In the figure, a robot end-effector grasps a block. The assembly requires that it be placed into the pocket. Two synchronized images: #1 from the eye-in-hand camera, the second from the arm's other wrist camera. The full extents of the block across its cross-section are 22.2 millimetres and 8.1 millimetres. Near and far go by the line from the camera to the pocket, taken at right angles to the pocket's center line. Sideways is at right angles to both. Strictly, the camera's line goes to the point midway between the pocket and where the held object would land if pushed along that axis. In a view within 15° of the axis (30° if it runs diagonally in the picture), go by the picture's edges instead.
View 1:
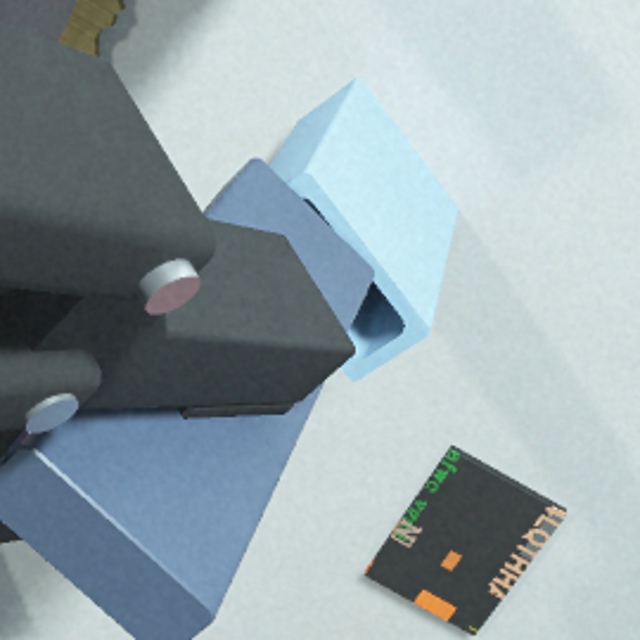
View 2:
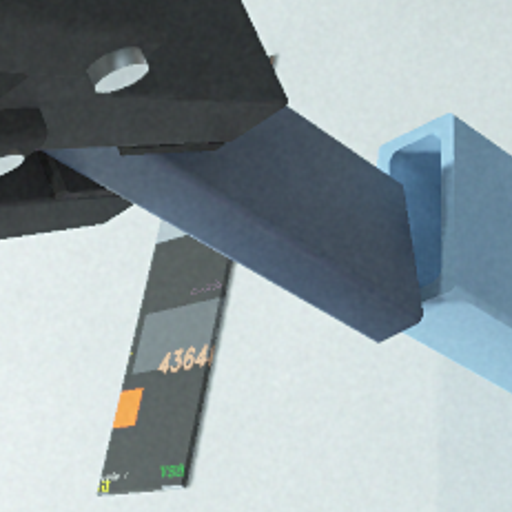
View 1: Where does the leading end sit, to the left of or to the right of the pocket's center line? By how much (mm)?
Left, 6.6 mm
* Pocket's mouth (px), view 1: (331, 280)
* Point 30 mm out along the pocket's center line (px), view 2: (254, 112)
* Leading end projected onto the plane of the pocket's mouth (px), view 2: (405, 270)

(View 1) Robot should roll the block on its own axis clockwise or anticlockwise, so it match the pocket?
clockwise

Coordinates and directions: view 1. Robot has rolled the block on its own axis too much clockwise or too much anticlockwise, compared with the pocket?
anticlockwise
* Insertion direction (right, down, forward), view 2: [0.73, 0.44, 0.53]
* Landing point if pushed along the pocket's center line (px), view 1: (301, 225)

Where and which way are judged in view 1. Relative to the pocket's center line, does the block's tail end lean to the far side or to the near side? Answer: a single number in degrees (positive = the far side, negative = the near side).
2

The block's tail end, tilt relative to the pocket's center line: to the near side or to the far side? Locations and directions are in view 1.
Far side
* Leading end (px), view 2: (389, 261)

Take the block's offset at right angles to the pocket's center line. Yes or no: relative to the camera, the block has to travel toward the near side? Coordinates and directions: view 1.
No

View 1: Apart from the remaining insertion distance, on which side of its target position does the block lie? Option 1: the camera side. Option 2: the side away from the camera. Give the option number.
1
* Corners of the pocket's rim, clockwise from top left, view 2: (389, 153), (440, 129), (441, 279), (386, 300)
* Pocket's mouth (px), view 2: (414, 213)
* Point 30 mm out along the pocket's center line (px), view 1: (292, 373)
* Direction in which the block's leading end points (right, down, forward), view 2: [0.70, 0.44, 0.57]

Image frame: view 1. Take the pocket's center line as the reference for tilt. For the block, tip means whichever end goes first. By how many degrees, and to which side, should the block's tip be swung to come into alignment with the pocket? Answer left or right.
2 degrees, left
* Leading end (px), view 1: (297, 233)
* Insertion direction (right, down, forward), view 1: [0.18, -0.45, 0.88]
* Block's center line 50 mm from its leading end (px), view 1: (189, 404)
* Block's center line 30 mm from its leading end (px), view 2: (231, 161)
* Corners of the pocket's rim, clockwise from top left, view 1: (250, 230), (304, 192), (410, 328), (356, 363)

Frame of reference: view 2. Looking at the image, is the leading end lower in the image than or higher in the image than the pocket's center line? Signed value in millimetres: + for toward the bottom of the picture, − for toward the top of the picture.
7.1

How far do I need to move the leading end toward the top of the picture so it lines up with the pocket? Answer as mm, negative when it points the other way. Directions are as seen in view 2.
7.1
